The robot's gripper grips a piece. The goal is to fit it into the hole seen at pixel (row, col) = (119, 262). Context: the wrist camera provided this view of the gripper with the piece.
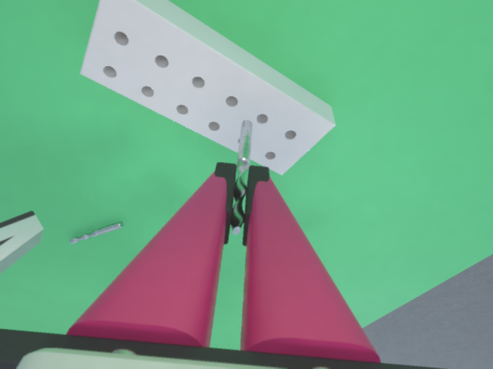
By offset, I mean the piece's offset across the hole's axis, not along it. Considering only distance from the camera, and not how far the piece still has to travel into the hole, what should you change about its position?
Move it farther from the camera
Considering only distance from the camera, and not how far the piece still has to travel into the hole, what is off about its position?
It is too close to the camera
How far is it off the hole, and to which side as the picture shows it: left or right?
7.6 mm to the left
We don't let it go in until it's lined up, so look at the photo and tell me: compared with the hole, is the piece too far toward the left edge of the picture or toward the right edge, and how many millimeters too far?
Toward the left edge, 7.6 mm
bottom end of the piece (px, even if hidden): [247, 123]
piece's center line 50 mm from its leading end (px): [239, 201]
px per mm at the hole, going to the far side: 1.6
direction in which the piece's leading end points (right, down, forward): [0.06, -0.73, 0.68]
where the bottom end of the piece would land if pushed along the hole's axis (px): [247, 112]
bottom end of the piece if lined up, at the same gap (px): [262, 131]
